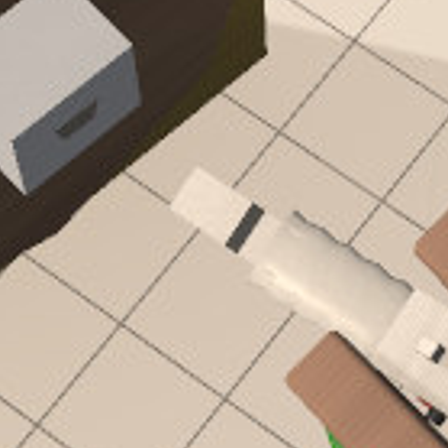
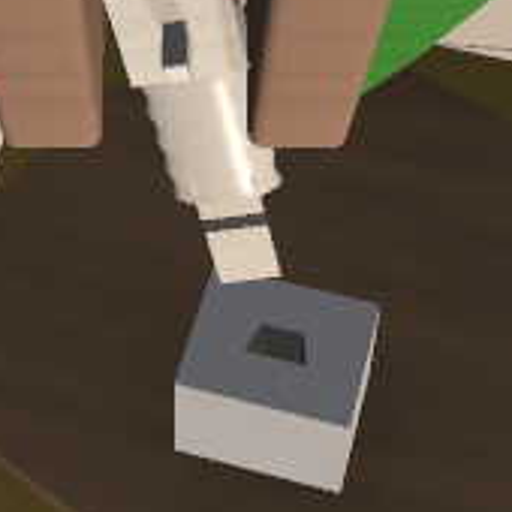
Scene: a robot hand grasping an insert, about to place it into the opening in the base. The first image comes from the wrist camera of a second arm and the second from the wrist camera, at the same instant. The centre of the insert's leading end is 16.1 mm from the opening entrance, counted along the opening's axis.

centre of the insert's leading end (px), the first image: (186,189)
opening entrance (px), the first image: (78,121)
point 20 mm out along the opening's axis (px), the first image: (191,239)
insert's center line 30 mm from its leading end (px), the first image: (403,333)
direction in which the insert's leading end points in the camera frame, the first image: [-0.80, -0.50, 0.32]
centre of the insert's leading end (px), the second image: (250,267)
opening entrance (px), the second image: (279,343)
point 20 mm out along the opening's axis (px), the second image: (289,225)
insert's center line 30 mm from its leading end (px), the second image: (187,47)
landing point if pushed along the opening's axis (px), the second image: (245,360)
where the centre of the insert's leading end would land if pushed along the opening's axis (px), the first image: (94,95)

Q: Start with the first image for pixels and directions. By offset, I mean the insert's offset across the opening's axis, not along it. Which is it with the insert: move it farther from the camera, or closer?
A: Move it farther from the camera, 2 mm.

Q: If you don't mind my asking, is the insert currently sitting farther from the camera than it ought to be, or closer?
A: closer

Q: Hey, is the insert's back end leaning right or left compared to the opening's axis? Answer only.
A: right

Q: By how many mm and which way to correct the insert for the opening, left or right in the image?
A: 3 mm left

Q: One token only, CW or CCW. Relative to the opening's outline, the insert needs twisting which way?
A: CW

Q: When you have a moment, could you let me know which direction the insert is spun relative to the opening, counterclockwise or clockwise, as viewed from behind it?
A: Counterclockwise

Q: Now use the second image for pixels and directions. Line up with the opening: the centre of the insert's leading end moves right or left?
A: right
